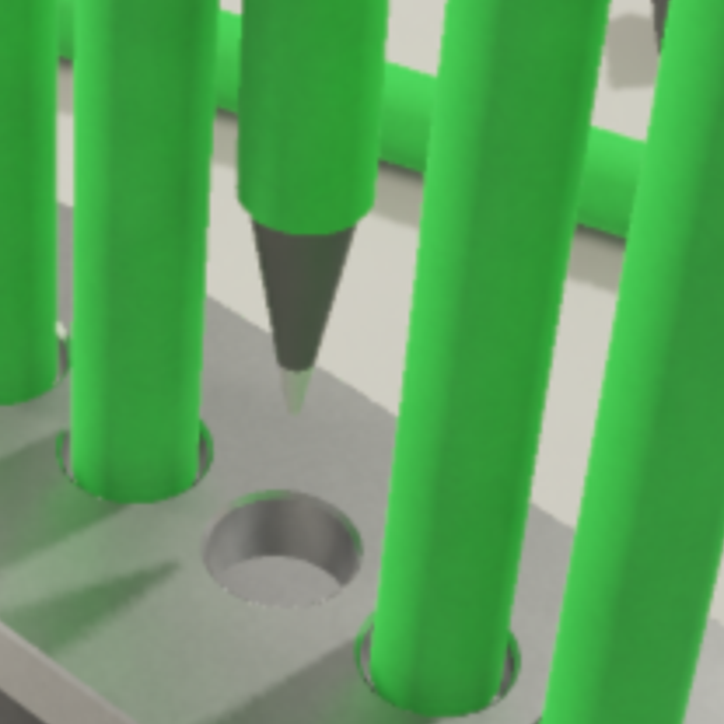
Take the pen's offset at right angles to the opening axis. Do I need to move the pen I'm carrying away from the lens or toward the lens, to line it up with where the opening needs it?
I need to move it toward the lens.
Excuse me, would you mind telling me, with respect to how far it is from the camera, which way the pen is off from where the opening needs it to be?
Too far from the camera
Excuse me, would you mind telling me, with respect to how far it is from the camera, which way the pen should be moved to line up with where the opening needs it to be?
Nearer the camera
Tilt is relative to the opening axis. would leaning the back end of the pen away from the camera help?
no
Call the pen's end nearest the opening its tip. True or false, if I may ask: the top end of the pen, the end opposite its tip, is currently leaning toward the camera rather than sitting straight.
False
